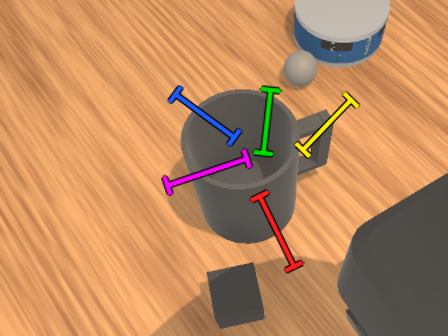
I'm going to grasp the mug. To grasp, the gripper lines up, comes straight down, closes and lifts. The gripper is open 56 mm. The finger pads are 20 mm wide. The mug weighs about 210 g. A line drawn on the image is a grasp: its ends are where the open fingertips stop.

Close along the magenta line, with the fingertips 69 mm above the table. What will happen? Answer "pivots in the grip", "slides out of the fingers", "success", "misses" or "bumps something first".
success
